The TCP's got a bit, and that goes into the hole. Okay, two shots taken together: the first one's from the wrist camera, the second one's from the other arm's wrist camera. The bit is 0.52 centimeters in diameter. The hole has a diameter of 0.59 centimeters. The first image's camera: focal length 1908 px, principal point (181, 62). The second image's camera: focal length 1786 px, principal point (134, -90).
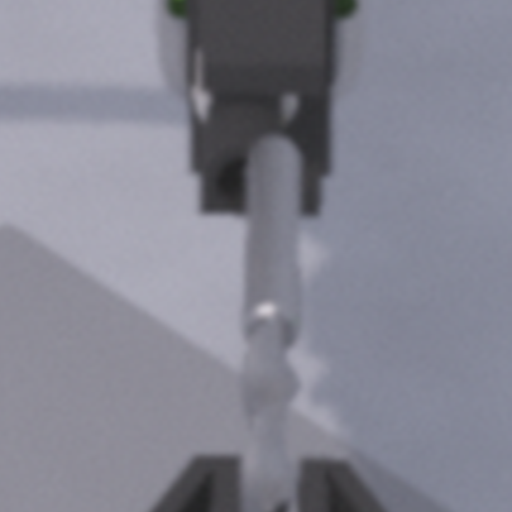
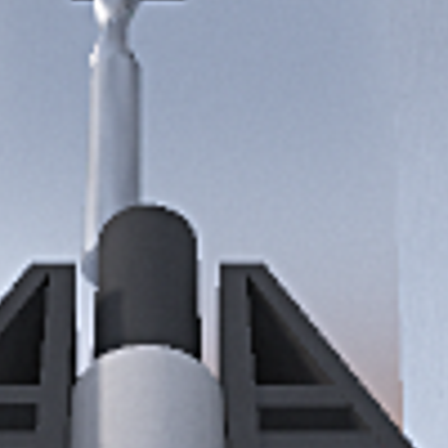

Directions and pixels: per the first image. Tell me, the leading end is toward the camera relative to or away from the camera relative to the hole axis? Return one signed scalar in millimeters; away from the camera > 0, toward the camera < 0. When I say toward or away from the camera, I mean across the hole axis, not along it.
-3.2
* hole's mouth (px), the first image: (244, 182)
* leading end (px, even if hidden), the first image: (273, 156)
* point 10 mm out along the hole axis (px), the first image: (243, 232)
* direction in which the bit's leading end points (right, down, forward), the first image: [0.05, -0.45, 0.89]
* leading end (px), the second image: (110, 271)
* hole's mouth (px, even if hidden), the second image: (147, 245)
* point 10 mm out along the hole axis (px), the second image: (147, 176)
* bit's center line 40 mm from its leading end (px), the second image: (117, 30)
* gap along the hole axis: 0.2 mm
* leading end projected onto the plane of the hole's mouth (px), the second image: (110, 272)
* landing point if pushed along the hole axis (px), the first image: (273, 155)
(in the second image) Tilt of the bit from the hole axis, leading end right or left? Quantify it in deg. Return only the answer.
0°
